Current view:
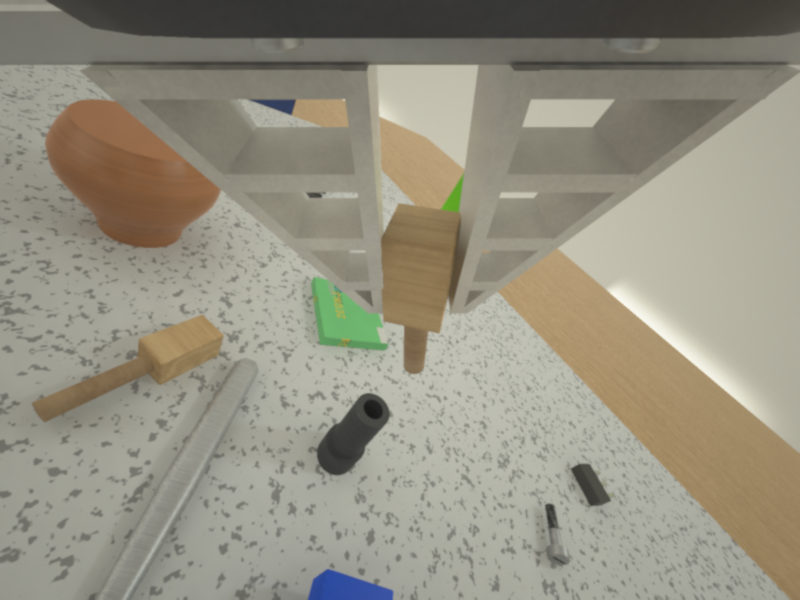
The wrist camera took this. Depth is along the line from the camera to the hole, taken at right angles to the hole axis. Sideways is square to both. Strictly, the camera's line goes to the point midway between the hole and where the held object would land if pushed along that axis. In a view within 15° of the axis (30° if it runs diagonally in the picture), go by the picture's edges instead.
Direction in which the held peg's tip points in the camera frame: [0.00, 0.65, 0.76]
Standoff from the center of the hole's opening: 31.8 mm
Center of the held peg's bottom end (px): (413, 364)
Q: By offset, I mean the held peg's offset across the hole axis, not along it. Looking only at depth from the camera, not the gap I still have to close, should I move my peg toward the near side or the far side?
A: Toward the near side.
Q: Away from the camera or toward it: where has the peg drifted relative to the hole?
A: Away from it
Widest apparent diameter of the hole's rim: 22 px
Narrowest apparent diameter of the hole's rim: 17 px
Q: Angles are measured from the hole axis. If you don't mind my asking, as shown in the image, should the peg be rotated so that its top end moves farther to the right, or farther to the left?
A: Its top end should move 16.8° farther to the right.
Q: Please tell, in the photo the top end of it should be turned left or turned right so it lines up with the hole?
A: right
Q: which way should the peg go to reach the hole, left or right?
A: left
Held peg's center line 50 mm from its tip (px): (419, 273)
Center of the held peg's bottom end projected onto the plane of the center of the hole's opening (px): (378, 407)
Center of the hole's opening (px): (373, 409)
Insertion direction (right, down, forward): [-0.47, 0.70, 0.54]
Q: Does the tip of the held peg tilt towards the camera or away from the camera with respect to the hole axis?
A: Away
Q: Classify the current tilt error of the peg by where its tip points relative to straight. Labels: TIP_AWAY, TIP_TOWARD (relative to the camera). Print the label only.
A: TIP_AWAY
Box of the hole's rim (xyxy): [363, 399, 383, 419]
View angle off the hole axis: 40.0 degrees
